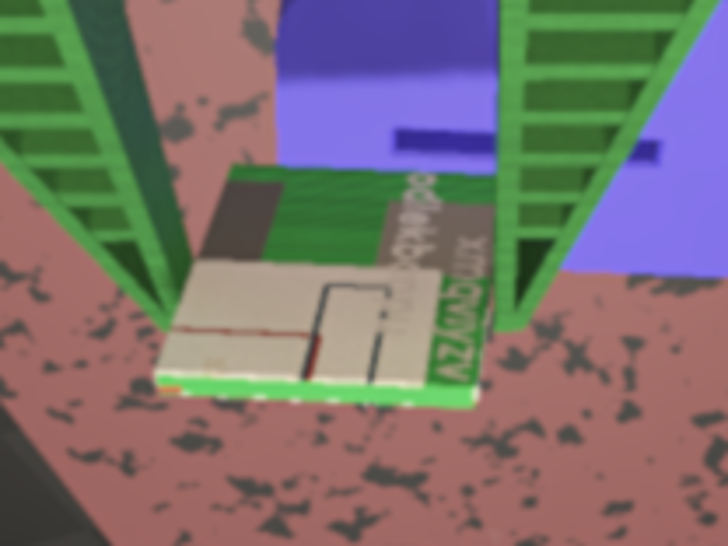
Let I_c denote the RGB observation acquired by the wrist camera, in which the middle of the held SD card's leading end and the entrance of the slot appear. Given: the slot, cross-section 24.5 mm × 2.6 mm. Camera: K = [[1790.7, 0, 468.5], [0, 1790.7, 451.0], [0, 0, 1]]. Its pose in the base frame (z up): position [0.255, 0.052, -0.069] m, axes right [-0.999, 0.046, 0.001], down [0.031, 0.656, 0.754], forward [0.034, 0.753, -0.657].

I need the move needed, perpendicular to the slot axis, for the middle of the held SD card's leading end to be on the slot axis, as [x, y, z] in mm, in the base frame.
[-14.1, 4.8, 0.0]
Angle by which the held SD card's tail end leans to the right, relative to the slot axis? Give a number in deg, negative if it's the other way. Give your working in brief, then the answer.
Leading end at [367, 177]
30 mm back along its center line: [319, 375]
If it were straight, that would be at [353, 432]
The difference has a component of 31.9 px to the left
At about 13.18 px/mm, that's 31.9 / 13.18 = 2.4 mm
Its tail end leans asin(2.4 / 30) = 5° that way, so its leading end points to the right
=> -5
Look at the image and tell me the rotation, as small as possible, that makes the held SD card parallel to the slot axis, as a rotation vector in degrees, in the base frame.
[-11, -4, 0]
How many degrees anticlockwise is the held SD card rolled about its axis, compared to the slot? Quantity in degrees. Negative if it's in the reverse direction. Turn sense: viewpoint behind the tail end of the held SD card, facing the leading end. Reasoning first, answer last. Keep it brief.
Across its leading end, its midline runs from [233, 172] to [504, 183]
Matched to the slot, that would run from [232, 164] to [503, 191]
So it's rolled about 4° anticlockwise
=> 4
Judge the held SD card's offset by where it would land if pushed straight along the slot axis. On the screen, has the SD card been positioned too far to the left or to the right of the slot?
It has been positioned too far to the left.
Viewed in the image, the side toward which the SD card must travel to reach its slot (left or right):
Right
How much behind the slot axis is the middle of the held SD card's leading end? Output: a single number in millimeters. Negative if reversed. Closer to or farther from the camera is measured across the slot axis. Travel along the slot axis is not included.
-4.0
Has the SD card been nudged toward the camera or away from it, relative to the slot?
Toward it
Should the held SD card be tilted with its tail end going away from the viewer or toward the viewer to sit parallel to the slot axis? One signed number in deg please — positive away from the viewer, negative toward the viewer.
11
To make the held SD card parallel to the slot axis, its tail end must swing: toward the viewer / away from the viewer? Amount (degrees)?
11° away
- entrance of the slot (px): [527, 148]
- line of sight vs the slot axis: 39°
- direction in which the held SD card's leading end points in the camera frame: [0.08, -0.61, 0.79]
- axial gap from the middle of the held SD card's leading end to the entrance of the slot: 9.2 mm
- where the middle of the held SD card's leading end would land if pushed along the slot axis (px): [371, 112]
